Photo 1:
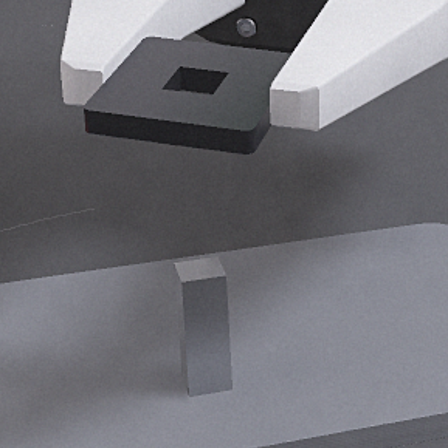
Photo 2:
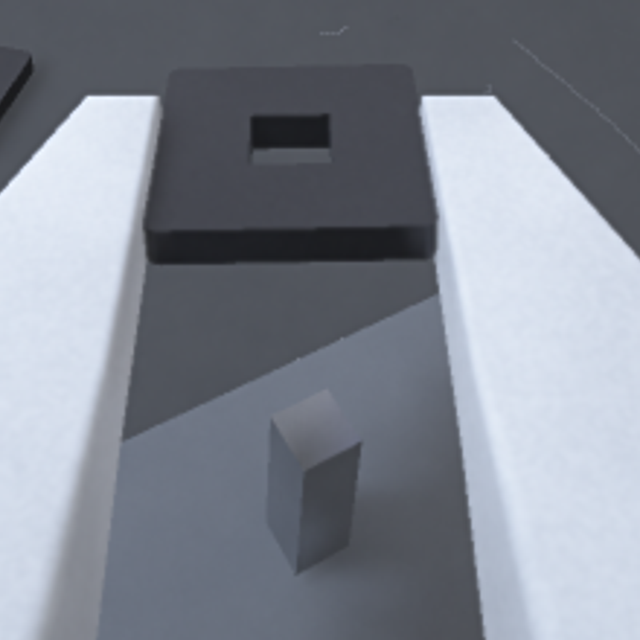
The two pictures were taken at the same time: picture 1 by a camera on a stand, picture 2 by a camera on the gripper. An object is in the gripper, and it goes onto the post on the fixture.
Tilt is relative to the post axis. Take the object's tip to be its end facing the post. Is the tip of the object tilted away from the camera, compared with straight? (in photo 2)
No

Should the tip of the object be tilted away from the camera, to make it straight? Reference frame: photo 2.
Yes

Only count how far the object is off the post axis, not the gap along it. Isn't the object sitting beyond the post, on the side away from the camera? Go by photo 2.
Yes

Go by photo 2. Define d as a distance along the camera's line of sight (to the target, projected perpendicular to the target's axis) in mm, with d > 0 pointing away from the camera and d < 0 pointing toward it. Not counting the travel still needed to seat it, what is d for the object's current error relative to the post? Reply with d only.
8

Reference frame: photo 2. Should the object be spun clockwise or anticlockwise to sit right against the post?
anticlockwise

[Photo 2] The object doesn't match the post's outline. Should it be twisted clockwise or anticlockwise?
anticlockwise

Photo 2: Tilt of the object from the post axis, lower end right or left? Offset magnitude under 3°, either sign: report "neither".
right
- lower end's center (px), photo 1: (196, 104)
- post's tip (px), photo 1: (200, 269)
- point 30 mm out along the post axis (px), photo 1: (191, 126)
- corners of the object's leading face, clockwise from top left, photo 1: (147, 58), (301, 78), (252, 156), (82, 134)
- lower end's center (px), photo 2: (291, 172)
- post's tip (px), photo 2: (315, 428)
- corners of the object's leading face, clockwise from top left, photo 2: (172, 101), (410, 96), (438, 262), (144, 267)
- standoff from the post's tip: 38 mm
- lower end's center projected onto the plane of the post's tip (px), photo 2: (281, 372)
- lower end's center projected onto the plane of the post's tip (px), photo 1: (208, 290)
